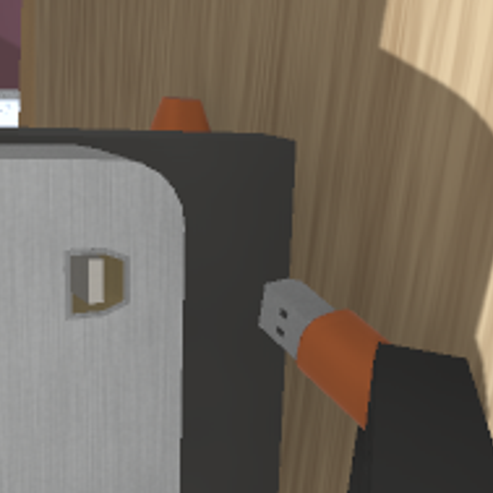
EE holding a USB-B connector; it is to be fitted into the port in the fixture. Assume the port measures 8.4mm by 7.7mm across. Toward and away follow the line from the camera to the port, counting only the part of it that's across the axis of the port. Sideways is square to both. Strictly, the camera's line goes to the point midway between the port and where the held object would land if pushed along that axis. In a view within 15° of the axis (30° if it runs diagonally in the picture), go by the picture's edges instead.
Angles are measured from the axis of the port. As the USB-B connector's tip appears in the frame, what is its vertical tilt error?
Tip tilted up

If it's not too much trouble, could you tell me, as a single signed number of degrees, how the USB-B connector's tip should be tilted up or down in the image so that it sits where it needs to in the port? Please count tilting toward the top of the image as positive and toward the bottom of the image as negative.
-12°

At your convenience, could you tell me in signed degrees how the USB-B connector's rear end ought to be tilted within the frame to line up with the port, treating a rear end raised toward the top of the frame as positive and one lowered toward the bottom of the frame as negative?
+12°

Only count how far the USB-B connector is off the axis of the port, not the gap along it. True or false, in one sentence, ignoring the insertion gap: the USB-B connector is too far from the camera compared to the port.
True, it is too far from the camera.

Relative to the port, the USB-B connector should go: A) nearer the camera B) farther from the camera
A

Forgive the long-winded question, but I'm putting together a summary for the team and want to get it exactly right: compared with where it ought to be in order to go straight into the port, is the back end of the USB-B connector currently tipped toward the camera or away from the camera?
Away

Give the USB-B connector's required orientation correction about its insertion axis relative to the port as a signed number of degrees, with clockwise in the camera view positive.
5°

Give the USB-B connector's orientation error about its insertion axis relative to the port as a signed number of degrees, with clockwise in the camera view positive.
-5°

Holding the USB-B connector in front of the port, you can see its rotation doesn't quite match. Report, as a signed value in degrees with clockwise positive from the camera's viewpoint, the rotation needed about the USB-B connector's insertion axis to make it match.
+5 degrees
